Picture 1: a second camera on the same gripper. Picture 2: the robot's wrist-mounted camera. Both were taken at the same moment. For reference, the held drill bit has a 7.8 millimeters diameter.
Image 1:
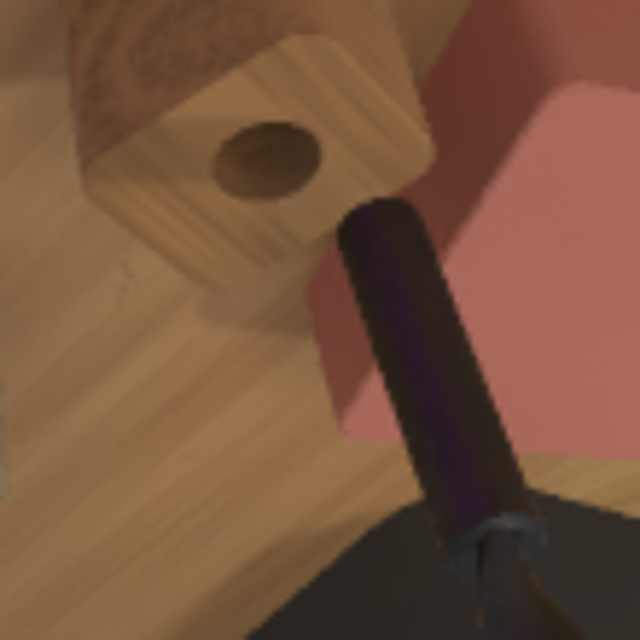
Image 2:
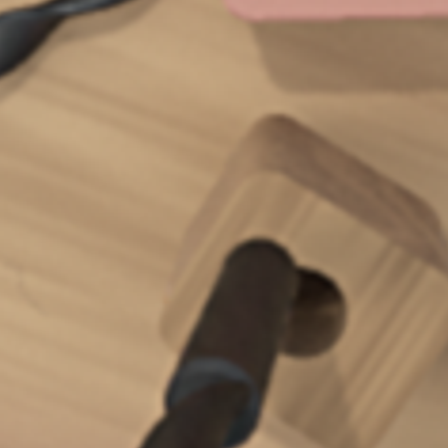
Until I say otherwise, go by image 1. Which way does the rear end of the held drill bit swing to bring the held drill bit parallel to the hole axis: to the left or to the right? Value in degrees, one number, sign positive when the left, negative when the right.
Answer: +2

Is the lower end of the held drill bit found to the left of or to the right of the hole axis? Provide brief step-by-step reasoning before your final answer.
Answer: Leading end at (377, 224), hole at (267, 162)
Gap along the axis ≈ 9.7 mm
Pushed straight in, it lands at (354, 147)
Its miss has a component of 88.9 px to the right
Scale that way ≈ 10.98 px/mm
Offset = 88.9 / 10.98 = 8.1 mm
So: right

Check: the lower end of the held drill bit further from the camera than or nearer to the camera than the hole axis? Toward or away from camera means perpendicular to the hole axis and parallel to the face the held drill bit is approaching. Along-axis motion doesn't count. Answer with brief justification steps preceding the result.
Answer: Image 1: leading end at (377, 224), hole at (267, 162)
Image 2: leading end at (261, 272), hole at (300, 312)
Let g be the gap along the axis, d the offset away from image 1's camera, and s the offset to the right in image 1
s ≈ 8.1 mm
In image 1 it looks 7.4 mm out along the axis: 0.72 g + 0.69 d - 0.02 s = 7.4
In image 2 it looks -3.7 mm out along the axis: 0.31 g - 0.57 d - 0.76 s = -3.7
Solving: g = 9.6 mm, d = 0.9 mm
So: further

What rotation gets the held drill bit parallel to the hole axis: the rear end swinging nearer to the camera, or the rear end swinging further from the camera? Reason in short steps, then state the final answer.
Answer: If it were straight, the held drill bit would be seen about 49° from end-on
It's seen about 46° from end-on
Its rear end leans 49 - 46 = 3° nearer to the camera, so its leading end points further from the camera
So: further
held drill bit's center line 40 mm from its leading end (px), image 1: (514, 593)
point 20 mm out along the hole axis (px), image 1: (308, 332)
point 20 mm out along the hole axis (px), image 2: (298, 380)
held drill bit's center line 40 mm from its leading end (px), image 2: (204, 427)
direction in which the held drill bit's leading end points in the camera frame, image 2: [0.19, -0.08, 0.98]
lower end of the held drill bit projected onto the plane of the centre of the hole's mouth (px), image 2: (264, 246)

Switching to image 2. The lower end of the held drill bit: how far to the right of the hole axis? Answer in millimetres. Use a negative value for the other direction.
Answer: -4.4

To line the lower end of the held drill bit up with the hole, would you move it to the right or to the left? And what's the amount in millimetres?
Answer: right, 4.4 mm
